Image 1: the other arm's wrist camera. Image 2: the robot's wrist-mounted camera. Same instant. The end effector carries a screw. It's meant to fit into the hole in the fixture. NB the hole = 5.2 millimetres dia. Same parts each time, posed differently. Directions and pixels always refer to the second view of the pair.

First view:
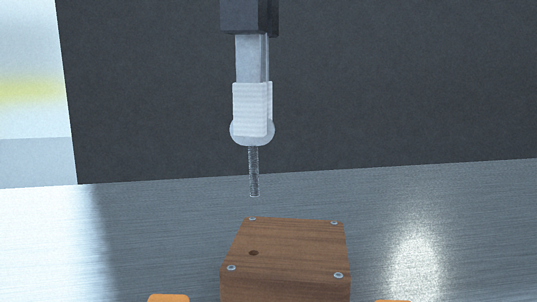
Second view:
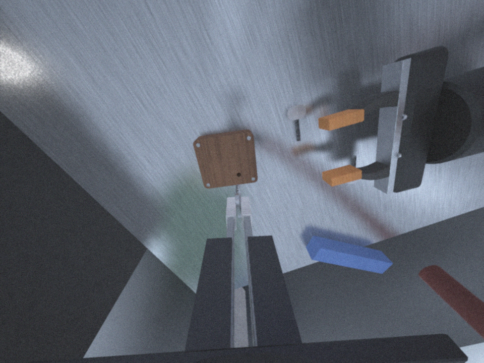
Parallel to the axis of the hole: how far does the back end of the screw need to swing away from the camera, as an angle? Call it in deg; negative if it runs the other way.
-2
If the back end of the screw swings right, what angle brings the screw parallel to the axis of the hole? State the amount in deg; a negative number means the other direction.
1
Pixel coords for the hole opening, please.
(238, 174)
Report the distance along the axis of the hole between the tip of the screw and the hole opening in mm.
29.9 mm

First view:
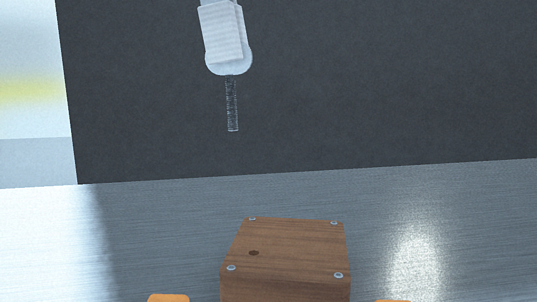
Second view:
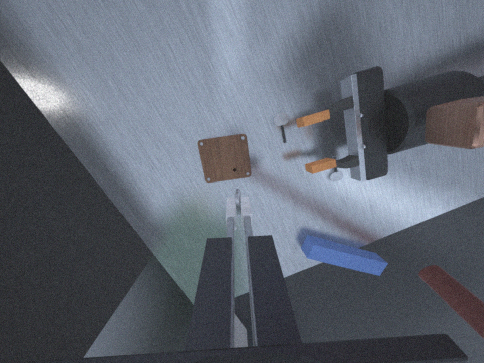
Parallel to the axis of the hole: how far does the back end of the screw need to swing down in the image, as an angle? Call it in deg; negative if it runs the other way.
-2
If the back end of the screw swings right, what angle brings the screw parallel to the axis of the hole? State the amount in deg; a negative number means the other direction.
1
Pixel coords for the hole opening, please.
(235, 170)
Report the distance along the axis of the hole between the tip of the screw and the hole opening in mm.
62.8 mm

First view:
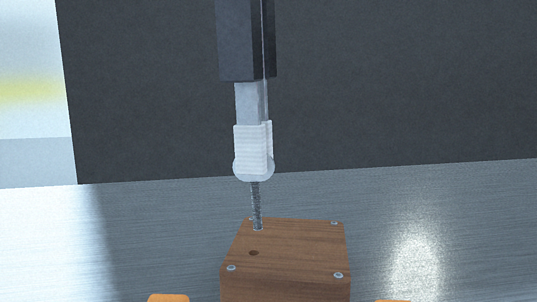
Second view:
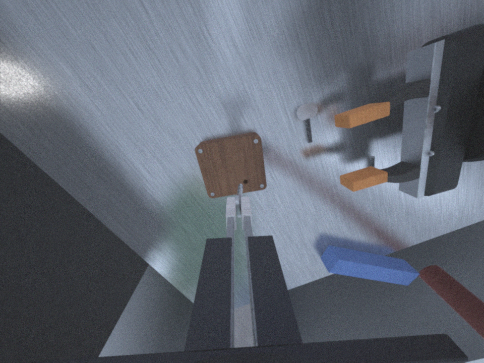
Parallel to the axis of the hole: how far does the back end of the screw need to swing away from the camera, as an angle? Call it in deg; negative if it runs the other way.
-5
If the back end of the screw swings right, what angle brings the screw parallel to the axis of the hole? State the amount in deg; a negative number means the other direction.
5
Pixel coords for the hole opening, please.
(245, 181)
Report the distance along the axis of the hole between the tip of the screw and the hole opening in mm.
10.1 mm
